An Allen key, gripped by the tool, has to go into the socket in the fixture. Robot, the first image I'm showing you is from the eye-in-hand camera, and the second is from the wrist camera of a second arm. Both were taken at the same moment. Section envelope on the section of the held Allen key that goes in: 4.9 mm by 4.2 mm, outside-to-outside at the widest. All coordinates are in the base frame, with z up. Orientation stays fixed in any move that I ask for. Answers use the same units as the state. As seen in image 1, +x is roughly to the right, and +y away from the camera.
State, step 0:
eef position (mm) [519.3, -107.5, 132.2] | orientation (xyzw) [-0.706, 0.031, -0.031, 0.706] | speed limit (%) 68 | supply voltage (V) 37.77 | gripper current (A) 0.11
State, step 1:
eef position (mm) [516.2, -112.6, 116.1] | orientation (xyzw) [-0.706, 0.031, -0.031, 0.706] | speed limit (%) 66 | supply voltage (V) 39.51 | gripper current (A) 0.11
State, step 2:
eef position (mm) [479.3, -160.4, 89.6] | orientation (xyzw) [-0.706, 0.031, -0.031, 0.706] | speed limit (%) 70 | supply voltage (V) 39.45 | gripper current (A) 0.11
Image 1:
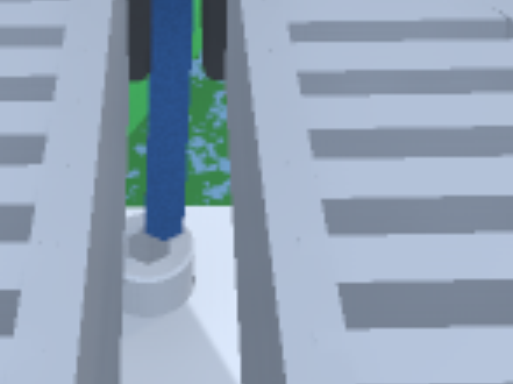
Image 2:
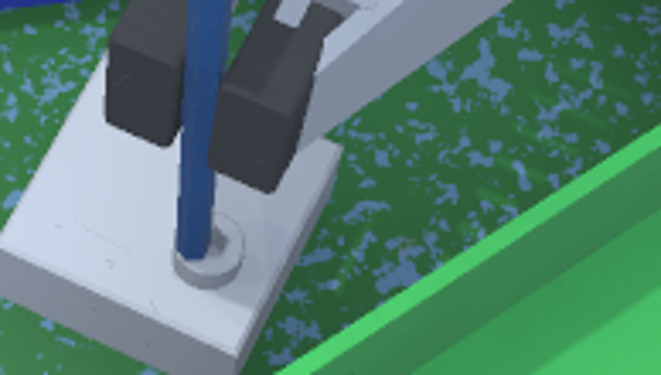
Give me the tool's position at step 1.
[516.2, -112.6, 116.1]

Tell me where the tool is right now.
[479.3, -160.4, 89.6]

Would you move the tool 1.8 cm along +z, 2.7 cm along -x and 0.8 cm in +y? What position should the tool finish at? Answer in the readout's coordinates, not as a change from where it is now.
[452.3, -152.4, 107.6]

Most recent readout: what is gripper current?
0.11 A

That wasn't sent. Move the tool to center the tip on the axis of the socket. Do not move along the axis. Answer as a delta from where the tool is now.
[-1.9, -2.0, 0.0]
